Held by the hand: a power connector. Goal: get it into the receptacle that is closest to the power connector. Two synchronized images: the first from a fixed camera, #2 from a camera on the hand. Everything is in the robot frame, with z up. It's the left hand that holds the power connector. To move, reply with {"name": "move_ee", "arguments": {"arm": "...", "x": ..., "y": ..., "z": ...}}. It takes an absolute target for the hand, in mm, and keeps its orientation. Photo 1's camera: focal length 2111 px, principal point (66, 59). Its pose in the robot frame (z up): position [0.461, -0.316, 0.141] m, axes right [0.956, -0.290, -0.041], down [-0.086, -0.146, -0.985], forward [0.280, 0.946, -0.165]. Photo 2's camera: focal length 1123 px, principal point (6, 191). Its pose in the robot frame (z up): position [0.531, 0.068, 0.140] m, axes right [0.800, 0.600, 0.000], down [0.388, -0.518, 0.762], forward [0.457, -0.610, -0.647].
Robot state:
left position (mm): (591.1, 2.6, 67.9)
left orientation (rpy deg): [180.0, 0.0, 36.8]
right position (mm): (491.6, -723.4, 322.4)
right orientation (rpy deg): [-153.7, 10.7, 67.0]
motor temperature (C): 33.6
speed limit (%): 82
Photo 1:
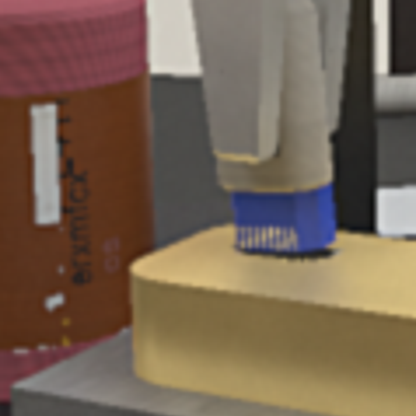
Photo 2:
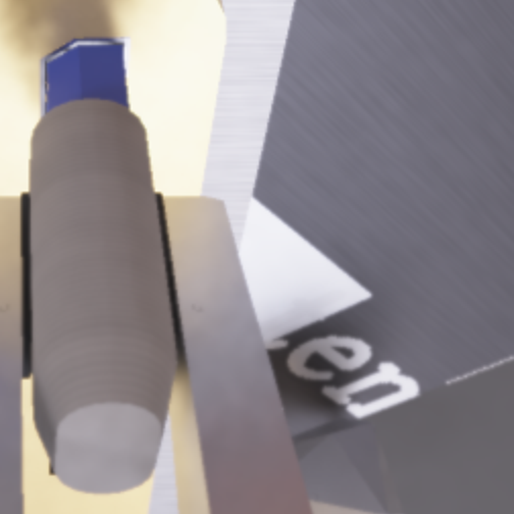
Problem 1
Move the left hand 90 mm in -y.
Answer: {"name": "move_ee", "arguments": {"arm": "left", "x": 591.1, "y": -87.4, "z": 67.9}}

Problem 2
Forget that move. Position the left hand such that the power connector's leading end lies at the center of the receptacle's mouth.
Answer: {"name": "move_ee", "arguments": {"arm": "left", "x": 591.4, "y": 2.6, "z": 67.1}}
